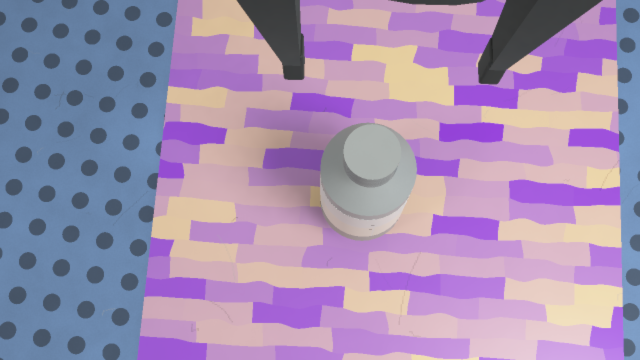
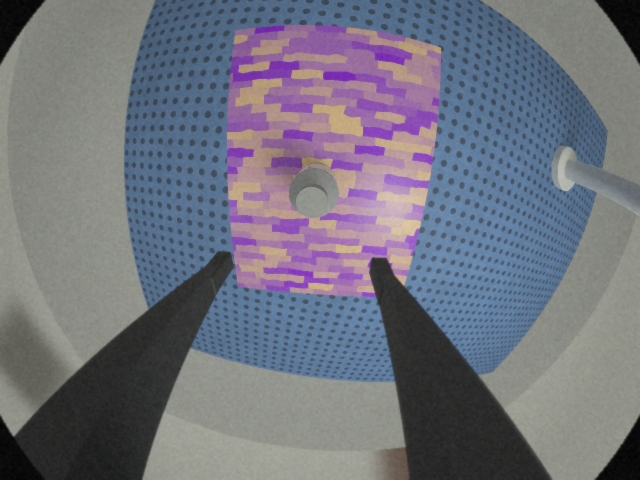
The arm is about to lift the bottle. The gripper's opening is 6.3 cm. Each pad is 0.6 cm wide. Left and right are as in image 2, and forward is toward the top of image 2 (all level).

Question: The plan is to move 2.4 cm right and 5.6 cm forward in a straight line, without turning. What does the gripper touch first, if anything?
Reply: Nothing
